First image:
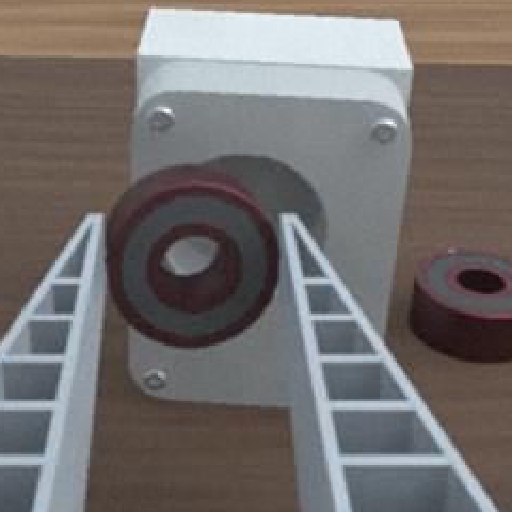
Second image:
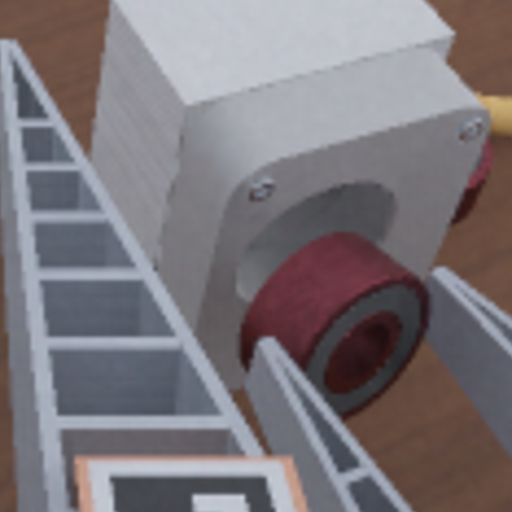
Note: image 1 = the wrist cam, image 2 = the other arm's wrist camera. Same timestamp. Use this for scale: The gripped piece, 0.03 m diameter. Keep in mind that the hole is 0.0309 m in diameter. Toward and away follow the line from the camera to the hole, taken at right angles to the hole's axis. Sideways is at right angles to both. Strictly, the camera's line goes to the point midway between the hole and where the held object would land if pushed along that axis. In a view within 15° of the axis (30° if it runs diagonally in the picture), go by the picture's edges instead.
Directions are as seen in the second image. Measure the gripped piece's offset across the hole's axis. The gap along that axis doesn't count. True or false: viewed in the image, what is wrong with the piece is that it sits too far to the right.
False
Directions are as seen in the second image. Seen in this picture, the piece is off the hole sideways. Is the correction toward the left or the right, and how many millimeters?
Toward the right, 7.0 mm
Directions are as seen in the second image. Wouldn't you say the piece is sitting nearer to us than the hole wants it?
Yes
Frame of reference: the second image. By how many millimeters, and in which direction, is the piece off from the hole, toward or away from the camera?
8.1 mm toward the camera
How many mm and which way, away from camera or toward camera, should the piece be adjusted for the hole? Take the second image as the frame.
8.1 mm away from the camera.
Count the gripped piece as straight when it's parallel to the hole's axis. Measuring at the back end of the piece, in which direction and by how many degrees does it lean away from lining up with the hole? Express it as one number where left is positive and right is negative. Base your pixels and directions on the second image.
-14°
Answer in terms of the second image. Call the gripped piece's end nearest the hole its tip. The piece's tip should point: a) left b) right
b
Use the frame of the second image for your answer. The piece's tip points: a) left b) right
a
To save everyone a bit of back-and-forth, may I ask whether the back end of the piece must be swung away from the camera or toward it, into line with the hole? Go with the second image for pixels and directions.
Away
